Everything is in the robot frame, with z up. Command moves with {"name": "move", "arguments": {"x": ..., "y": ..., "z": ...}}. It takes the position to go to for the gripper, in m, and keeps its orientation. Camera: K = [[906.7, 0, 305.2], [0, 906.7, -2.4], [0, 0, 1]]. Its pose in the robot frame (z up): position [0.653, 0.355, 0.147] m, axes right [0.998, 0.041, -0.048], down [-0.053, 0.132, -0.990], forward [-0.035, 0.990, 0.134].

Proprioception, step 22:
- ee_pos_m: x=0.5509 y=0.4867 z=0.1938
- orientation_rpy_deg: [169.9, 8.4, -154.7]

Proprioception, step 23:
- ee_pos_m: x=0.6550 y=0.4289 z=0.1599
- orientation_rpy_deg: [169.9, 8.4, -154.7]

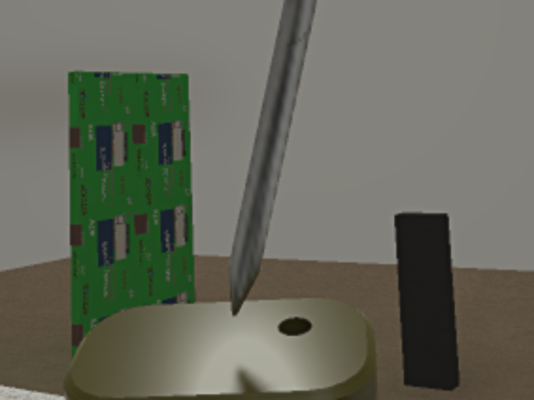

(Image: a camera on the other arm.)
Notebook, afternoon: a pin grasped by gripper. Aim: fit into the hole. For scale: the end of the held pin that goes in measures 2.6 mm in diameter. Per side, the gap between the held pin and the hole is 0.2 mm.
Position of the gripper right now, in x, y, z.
x=0.6550 y=0.4289 z=0.1599

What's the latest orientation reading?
[169.9, 8.4, -154.7]

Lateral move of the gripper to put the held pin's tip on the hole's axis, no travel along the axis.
{"name": "move", "arguments": {"x": 0.6598, "y": 0.4311, "z": 0.1607}}

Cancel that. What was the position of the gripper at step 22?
x=0.5509 y=0.4867 z=0.1938
